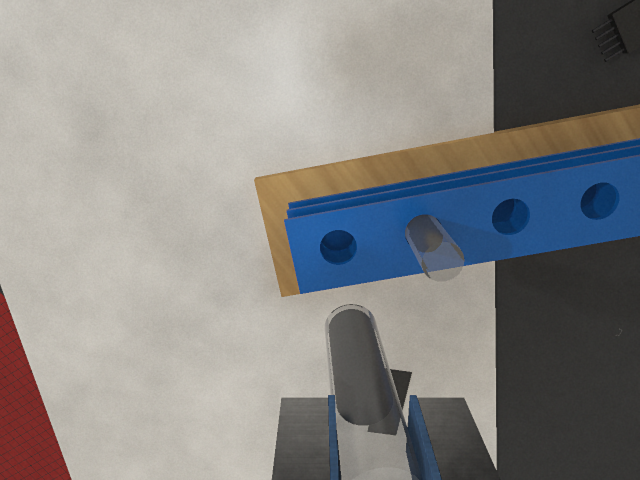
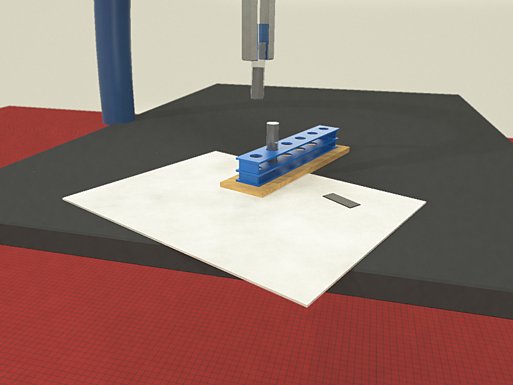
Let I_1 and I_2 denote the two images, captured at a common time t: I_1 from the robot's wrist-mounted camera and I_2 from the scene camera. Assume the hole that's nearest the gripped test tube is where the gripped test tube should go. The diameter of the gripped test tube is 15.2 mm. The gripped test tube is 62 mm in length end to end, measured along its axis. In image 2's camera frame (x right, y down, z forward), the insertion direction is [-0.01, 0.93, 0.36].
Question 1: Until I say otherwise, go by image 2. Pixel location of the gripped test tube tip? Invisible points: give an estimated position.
(257, 98)

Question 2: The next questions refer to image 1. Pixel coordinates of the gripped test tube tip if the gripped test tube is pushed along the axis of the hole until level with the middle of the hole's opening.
(340, 246)

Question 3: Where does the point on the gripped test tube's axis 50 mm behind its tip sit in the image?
(374, 451)

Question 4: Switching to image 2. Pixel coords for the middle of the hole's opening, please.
(256, 155)

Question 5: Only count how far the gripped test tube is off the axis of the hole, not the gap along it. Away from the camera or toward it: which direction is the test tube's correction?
Toward the camera.

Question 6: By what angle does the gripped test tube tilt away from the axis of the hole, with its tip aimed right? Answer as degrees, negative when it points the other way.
-2

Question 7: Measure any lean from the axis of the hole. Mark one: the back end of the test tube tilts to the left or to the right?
right

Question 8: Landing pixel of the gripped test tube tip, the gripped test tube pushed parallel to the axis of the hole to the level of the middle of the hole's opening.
(256, 155)

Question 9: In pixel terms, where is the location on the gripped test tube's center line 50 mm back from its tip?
(258, 53)

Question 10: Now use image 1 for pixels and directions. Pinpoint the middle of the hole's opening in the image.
(338, 247)

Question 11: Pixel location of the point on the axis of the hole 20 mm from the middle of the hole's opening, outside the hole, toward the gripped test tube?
(340, 265)

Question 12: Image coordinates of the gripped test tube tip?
(350, 325)

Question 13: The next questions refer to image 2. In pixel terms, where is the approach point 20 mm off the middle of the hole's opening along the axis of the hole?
(256, 139)

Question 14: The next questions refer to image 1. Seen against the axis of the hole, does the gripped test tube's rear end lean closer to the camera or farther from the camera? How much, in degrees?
0°

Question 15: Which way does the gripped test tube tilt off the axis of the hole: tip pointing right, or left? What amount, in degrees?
Left, 2°
